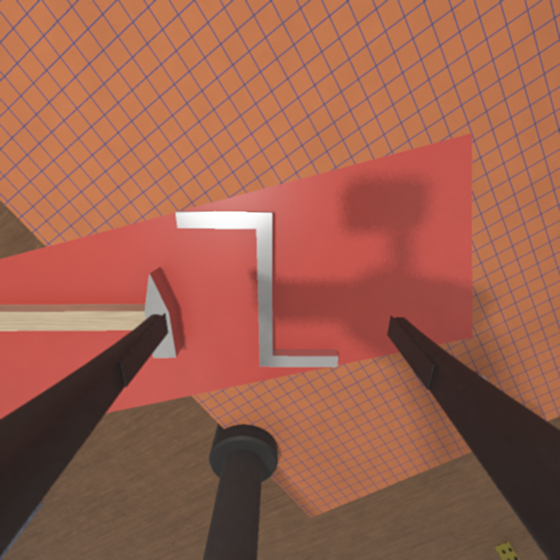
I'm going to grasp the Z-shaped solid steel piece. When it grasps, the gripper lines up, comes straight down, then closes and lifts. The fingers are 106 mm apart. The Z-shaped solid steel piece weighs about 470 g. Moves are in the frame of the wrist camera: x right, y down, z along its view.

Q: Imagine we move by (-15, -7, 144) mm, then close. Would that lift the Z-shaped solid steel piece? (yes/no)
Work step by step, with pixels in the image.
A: Open fingertips: (213, 293) and (315, 294)
Their height above the table: 7 mm
Way in: clear.
The fingers overlap it by 7 mm from their tips.
Width at the pads: 13 mm
Once gripped, the pads press on it head-on.
Weight: about 470 g
Center of mass: (265, 295), 1 mm horizontally from the middle of where it's gripped
The pads can hold that.
Answer: yes
